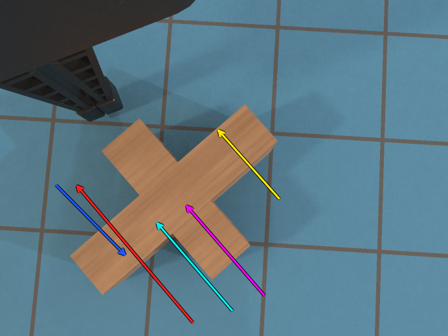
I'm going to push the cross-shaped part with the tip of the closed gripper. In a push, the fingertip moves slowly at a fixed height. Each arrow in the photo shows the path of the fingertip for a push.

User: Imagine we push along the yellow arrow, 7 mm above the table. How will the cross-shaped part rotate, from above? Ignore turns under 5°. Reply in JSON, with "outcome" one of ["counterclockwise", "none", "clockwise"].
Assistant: {"outcome": "counterclockwise"}
